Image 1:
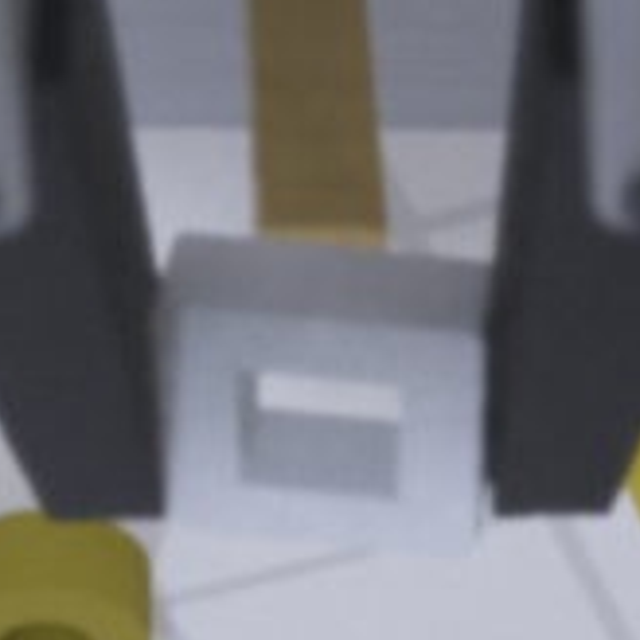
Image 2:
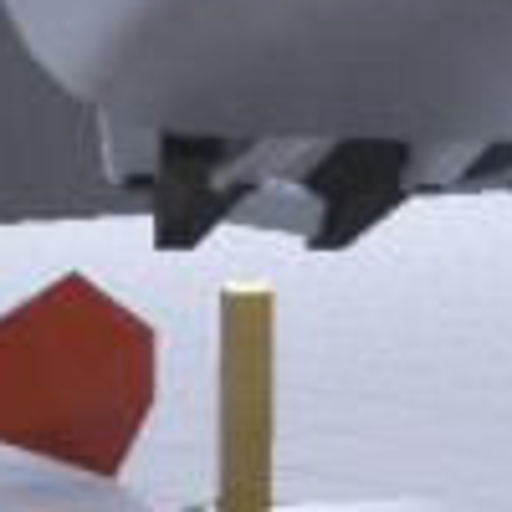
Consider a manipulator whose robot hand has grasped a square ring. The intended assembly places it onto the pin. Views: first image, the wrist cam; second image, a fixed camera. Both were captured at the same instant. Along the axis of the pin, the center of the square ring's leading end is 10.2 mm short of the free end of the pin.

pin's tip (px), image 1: [321, 276]
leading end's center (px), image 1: [335, 358]
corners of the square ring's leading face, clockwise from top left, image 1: [172, 225], [497, 256], [488, 482], [189, 450]
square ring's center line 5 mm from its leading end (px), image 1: [320, 425]
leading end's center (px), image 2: [252, 222]
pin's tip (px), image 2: [247, 286]
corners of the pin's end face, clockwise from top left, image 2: [220, 282], [265, 281], [275, 290], [228, 291]
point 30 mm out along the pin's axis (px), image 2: [251, 85]
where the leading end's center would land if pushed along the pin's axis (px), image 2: [251, 290]
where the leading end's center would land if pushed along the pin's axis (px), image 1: [326, 230]
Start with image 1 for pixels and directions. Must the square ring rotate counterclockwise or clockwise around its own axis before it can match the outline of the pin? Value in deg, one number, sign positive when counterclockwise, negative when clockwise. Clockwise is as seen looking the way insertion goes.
-4
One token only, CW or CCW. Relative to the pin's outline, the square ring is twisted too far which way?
CCW
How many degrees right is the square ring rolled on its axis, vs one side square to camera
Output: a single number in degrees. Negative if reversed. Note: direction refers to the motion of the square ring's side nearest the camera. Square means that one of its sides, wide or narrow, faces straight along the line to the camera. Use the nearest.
-10
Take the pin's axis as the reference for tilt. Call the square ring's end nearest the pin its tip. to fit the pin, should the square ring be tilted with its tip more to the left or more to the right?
left
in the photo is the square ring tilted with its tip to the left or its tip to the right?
right
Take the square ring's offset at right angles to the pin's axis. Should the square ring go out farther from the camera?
Yes
